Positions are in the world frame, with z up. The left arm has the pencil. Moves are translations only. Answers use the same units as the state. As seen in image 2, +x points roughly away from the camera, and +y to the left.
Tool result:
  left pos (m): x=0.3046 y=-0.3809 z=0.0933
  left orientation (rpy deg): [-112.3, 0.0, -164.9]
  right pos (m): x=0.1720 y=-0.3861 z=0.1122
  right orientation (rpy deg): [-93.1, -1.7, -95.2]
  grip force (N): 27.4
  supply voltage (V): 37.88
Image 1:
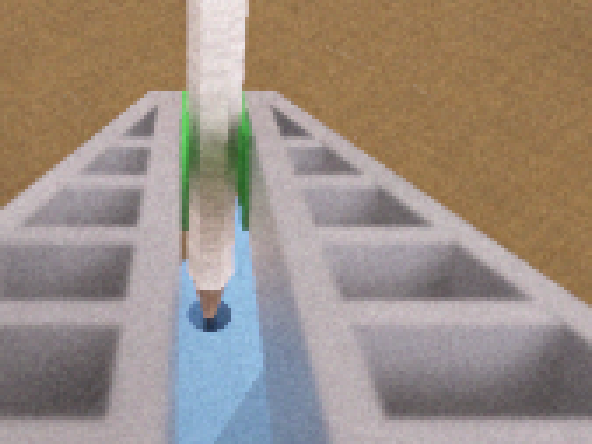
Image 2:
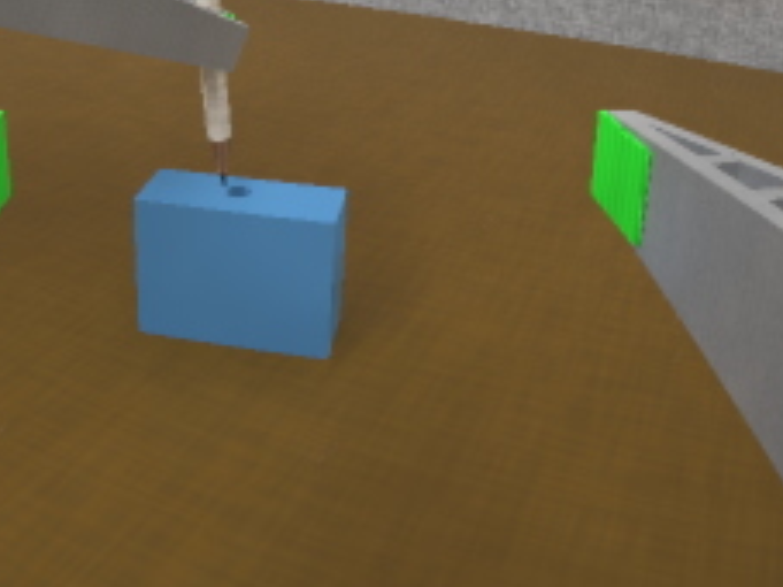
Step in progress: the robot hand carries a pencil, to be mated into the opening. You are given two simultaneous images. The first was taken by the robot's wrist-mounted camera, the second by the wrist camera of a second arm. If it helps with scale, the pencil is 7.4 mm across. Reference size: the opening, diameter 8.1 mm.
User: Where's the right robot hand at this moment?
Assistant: x=0.1720 y=-0.3861 z=0.1122

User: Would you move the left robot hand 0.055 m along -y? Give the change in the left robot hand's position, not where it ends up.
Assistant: x=0.0000 y=-0.0550 z=0.0000
